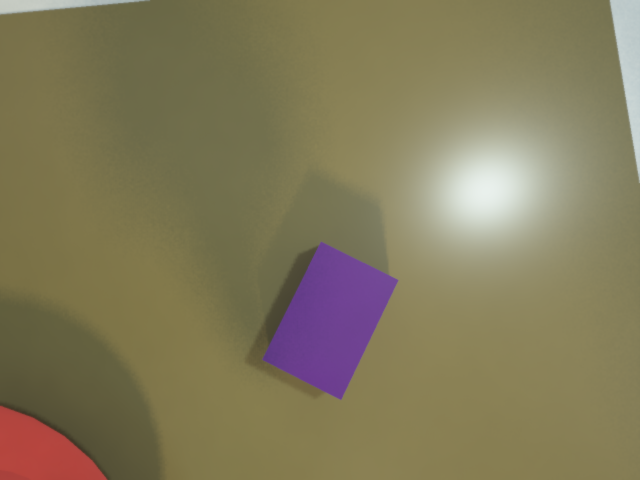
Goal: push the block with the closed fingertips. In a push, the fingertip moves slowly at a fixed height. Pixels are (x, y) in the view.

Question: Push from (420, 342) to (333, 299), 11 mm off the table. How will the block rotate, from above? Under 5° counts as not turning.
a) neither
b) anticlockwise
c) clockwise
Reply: b
